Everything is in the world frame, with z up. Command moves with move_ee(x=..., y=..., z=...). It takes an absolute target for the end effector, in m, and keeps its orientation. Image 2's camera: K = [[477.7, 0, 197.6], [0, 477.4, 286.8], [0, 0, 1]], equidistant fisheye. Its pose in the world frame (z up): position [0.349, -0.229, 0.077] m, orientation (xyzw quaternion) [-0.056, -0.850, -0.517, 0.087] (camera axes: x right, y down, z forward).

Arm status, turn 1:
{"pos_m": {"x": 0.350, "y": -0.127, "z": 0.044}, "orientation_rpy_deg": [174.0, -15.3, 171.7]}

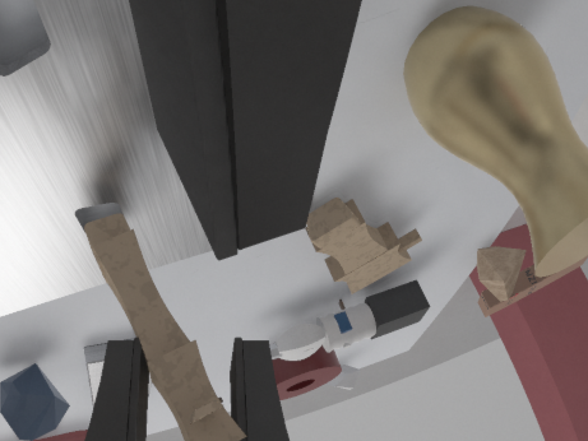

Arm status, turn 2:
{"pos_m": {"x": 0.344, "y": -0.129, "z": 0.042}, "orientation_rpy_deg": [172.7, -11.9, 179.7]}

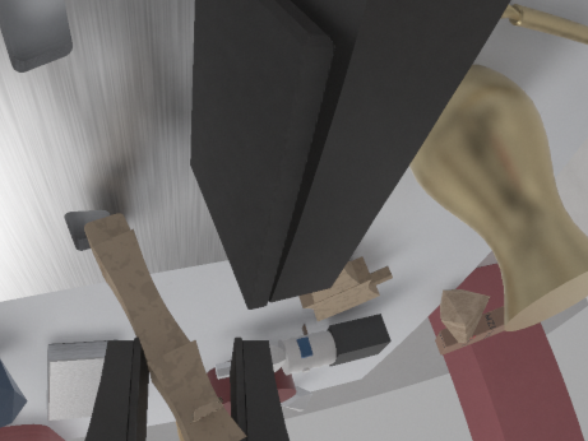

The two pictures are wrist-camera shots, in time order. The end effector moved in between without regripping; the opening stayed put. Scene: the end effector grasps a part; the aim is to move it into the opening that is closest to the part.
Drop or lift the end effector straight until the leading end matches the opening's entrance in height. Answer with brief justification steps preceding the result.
Now at {"x": 0.344, "y": -0.129, "z": 0.042}
Move by {"x": 0.000, "y": 0.000, "z": -0.003}
x: 0.344 + 0.000 = 0.344
y: -0.129 + 0.000 = -0.129
z: 0.042 - 0.003 = 0.039
Answer: move_ee(x=0.344, y=-0.129, z=0.039)
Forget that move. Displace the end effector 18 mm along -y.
move_ee(x=0.344, y=-0.147, z=0.042)
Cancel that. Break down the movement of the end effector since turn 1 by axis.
{"x": -0.006, "y": -0.002, "z": -0.002}
